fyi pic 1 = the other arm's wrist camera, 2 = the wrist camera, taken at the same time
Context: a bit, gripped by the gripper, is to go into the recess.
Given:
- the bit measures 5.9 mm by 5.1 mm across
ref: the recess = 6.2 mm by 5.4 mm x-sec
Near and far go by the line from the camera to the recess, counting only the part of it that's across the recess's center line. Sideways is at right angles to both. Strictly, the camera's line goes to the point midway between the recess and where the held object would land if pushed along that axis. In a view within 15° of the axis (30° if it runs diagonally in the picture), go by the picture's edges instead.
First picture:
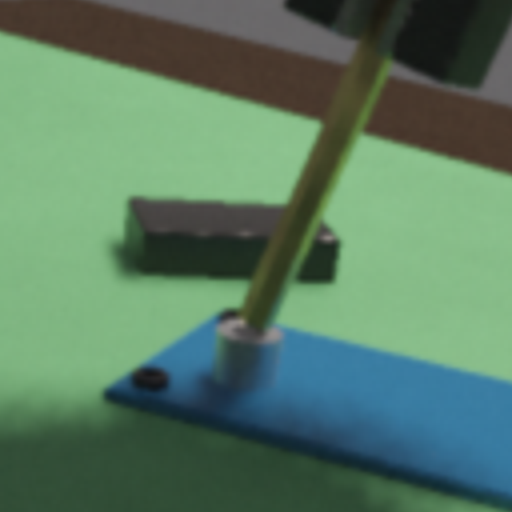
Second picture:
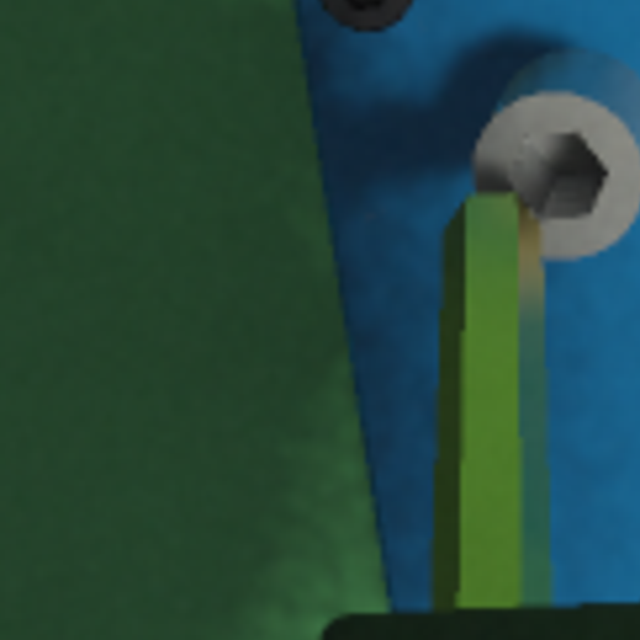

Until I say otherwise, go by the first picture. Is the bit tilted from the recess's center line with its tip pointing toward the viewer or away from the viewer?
Toward

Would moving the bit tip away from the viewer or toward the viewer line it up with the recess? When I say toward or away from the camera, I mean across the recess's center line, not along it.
Away

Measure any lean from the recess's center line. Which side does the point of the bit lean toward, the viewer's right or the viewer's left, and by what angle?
The viewer's left, 16°
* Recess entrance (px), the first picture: (250, 331)
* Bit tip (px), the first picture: (253, 324)
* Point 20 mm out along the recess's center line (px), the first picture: (266, 209)
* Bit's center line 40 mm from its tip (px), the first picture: (362, 81)
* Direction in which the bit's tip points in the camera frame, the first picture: [-0.36, 0.85, 0.39]
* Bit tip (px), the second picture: (492, 226)
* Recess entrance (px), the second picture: (558, 176)
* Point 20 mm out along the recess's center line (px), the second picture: (497, 321)
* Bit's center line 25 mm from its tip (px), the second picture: (491, 523)
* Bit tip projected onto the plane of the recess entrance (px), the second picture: (501, 208)
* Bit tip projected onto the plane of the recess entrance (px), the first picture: (251, 340)
